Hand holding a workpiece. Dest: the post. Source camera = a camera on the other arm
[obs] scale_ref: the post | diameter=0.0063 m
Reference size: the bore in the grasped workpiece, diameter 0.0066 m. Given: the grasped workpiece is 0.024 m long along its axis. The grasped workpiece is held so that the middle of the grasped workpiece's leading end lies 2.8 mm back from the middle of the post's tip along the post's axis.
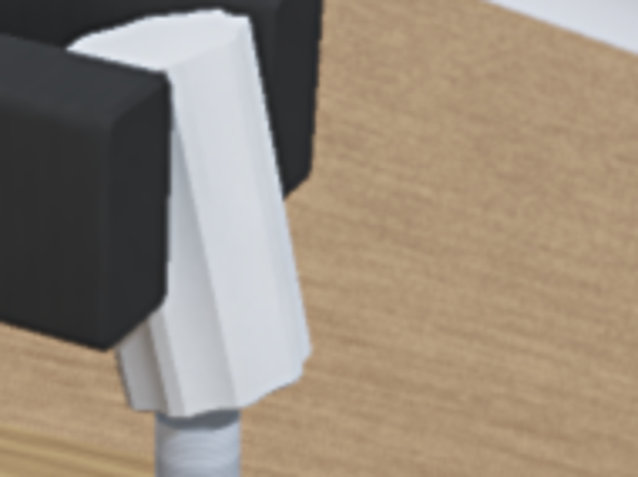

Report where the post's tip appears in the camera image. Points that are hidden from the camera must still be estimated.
(197, 413)

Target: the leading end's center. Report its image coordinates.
(216, 377)

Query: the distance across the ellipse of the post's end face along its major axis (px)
86

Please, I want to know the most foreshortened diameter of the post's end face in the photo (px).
37

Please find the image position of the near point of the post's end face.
(197, 432)

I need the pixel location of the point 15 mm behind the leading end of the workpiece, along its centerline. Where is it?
(173, 175)

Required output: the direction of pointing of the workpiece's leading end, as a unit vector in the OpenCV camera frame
[0.21, 0.83, 0.52]

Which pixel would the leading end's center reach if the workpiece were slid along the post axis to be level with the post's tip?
(215, 412)

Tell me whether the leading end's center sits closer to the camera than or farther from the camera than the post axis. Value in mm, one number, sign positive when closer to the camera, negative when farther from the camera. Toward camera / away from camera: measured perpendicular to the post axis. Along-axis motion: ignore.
-0.2

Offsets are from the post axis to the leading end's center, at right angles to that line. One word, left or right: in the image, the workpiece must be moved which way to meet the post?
left

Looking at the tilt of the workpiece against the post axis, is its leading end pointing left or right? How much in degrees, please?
12° right

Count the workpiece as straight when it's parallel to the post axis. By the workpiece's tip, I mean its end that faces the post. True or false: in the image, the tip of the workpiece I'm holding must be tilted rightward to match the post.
False

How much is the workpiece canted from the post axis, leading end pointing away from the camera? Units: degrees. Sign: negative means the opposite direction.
-2
